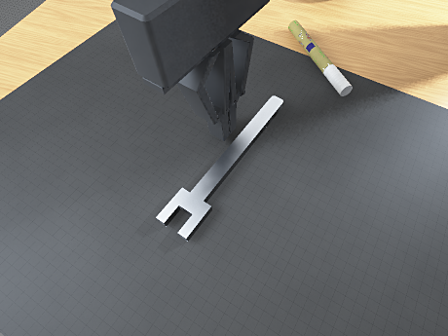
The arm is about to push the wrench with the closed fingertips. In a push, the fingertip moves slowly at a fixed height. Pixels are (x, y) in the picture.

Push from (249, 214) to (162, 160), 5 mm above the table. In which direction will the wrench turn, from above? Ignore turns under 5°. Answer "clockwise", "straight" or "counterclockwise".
clockwise

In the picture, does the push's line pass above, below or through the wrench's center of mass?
Below it

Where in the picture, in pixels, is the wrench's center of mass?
(227, 162)

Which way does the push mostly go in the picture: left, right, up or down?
left
